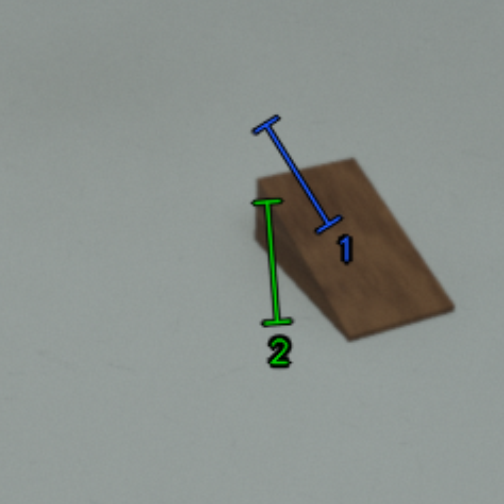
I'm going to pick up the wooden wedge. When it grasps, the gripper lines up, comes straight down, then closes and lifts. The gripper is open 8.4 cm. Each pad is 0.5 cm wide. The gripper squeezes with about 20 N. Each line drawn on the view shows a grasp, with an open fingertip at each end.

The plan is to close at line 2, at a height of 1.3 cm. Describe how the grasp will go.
It slips out as the fingers close.
